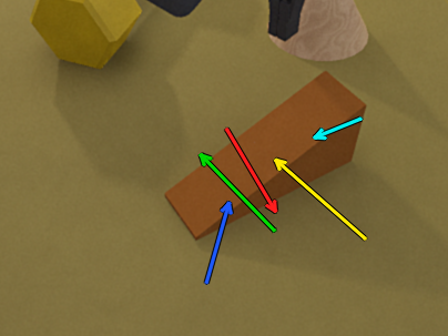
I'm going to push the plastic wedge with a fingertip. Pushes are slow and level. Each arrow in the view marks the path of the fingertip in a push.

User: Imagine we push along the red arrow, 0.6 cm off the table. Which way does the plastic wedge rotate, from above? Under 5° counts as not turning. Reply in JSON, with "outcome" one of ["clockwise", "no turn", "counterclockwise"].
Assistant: {"outcome": "counterclockwise"}
